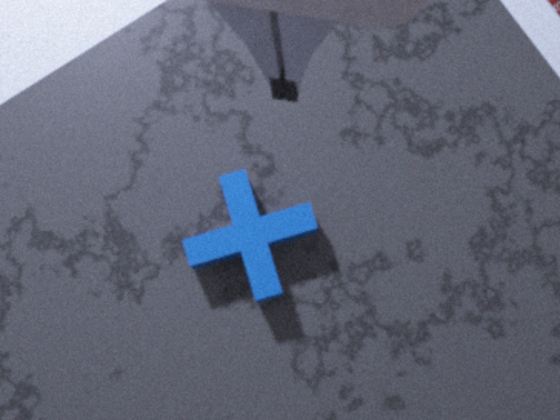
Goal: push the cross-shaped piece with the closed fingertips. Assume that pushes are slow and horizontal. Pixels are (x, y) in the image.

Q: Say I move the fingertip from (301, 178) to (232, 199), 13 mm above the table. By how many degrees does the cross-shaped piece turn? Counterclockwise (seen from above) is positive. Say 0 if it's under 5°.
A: 25

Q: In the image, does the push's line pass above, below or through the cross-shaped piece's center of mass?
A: Above it

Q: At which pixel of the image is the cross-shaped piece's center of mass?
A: (251, 236)

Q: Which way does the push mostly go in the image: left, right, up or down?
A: left
